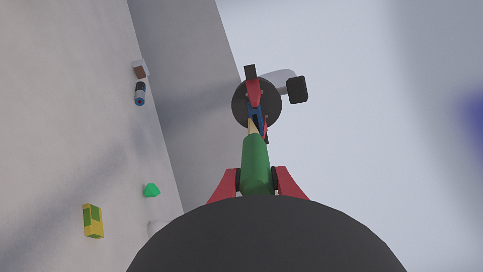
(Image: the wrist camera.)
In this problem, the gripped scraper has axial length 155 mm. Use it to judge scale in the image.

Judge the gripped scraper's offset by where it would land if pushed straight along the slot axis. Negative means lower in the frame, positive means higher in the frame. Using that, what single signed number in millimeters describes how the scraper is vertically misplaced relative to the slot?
+4.4 mm
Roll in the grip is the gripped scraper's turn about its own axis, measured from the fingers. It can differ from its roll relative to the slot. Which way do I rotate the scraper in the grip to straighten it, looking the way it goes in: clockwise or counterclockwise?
clockwise
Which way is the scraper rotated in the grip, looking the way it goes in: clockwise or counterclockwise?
counterclockwise
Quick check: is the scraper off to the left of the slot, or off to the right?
It's off to the left.
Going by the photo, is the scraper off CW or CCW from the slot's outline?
It's off 21° CCW.
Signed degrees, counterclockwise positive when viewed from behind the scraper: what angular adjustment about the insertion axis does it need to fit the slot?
-21
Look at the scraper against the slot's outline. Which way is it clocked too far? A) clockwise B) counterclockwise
B
